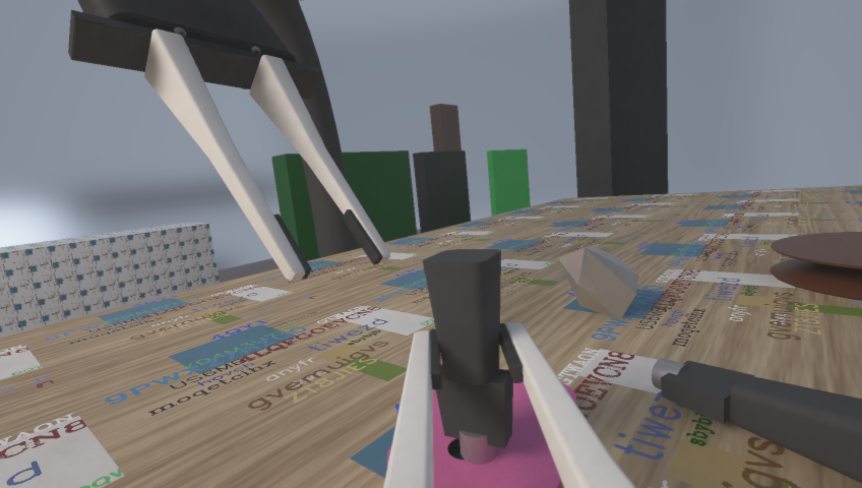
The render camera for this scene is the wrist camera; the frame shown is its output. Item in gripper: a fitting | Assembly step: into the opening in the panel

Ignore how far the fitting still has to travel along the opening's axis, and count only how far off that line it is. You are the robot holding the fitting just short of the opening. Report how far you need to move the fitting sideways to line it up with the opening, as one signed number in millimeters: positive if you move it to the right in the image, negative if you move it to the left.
-4.0 mm

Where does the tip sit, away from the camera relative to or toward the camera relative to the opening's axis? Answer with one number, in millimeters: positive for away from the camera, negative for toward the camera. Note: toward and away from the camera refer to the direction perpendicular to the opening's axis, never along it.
-2.9

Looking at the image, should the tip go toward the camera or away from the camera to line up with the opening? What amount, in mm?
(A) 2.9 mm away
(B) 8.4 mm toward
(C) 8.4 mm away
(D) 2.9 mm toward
A
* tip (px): (479, 452)
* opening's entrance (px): (466, 447)
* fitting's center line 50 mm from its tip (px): (465, 292)
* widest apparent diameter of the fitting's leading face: 36 px
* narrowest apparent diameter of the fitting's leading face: 23 px
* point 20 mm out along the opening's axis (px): (460, 387)
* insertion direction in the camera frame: [0.10, 0.98, 0.16]
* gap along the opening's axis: 0.2 mm
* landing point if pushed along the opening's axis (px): (479, 452)
